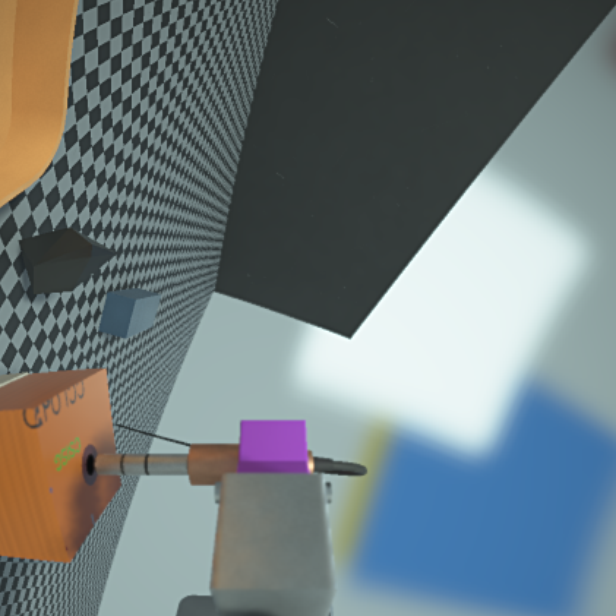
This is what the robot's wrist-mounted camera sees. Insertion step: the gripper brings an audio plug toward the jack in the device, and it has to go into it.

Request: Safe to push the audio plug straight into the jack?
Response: Yes. It's lined up and straight, so push it straight in.
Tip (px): (96, 464)
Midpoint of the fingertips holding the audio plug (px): (273, 443)
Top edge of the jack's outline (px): (90, 453)
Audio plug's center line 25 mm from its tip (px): (175, 464)
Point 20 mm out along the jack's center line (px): (151, 465)
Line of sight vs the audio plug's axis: 66°
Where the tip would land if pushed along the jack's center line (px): (90, 464)
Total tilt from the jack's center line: 0°
